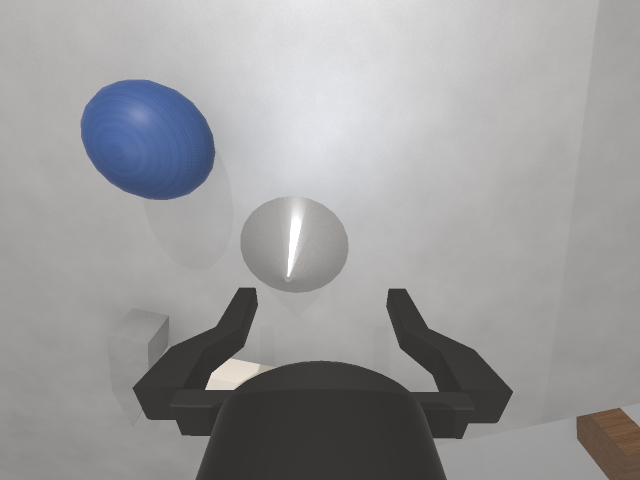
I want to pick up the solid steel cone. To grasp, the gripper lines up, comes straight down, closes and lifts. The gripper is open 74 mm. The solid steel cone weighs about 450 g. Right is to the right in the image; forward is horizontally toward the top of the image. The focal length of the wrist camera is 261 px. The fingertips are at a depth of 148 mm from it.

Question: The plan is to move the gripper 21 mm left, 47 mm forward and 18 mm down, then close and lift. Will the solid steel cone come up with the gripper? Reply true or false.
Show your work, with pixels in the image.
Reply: Open fingertips: (217, 208) and (350, 208)
Their height above the table: 23 mm
Way in: clear.
Between the pads: nothing. They close 15 mm to the side of it.
Answer: false
